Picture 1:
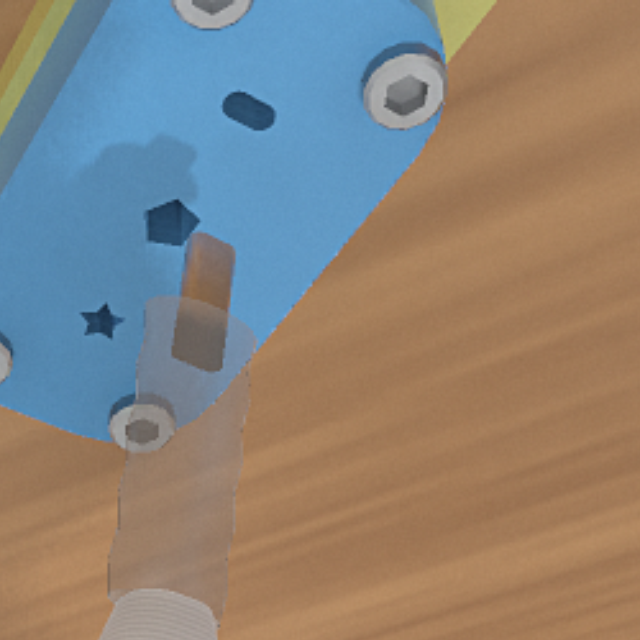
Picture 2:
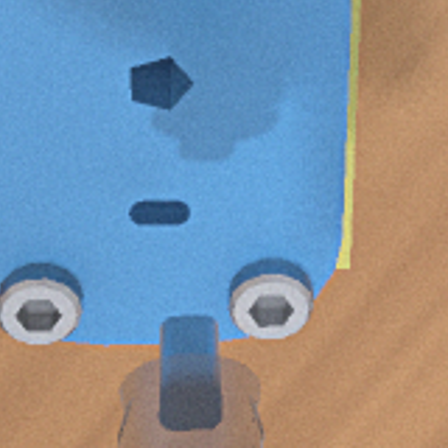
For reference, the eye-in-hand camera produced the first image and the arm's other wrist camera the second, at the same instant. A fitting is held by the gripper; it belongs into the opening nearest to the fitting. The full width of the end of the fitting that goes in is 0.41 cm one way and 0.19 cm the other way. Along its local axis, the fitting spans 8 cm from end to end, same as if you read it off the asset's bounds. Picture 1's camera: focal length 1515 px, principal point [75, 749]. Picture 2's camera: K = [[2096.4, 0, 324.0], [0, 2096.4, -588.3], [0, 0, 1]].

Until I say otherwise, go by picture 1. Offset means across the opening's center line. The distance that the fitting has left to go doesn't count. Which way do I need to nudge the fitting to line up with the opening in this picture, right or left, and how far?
Right, 3.8 mm
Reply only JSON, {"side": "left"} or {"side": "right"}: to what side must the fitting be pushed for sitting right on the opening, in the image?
{"side": "right"}
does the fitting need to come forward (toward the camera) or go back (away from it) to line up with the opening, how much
forward, 1.1 mm
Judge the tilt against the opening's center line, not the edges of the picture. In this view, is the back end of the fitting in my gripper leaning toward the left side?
Yes
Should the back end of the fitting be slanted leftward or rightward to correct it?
It should be slanted rightward.
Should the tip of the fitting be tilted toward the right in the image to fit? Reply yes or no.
no
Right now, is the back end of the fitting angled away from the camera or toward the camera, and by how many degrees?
Away from the camera, 11.5 degrees
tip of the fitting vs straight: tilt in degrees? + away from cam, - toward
-11.5°
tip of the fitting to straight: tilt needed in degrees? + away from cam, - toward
+11.5°
